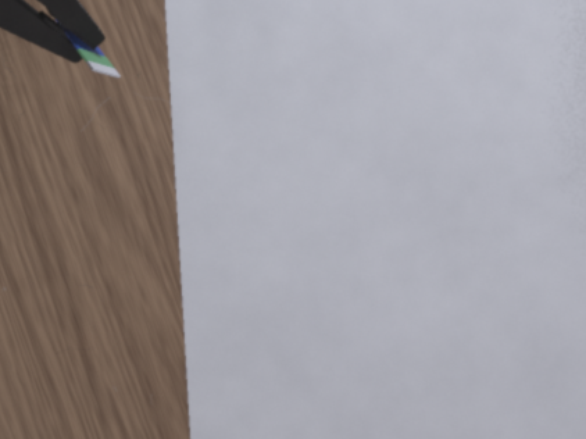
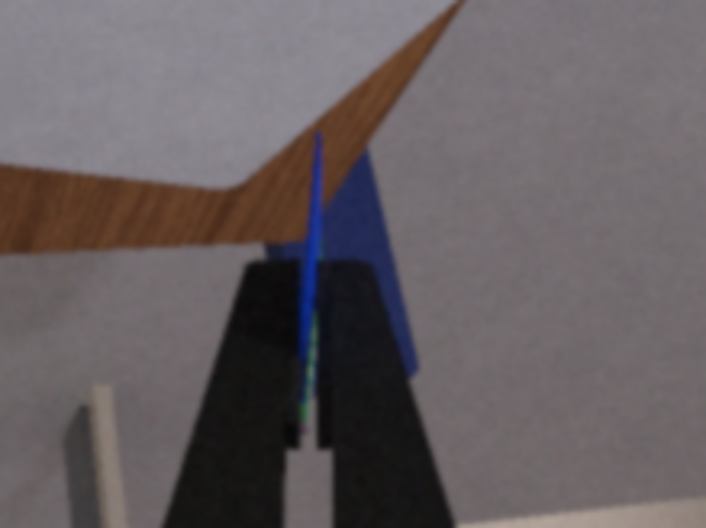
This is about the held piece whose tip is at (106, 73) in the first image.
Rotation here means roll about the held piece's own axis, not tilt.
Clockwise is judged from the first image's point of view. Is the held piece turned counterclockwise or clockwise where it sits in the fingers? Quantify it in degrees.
counterclockwise, 5 degrees
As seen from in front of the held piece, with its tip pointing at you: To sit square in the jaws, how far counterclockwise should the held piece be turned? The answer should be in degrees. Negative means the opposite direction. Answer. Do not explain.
-5
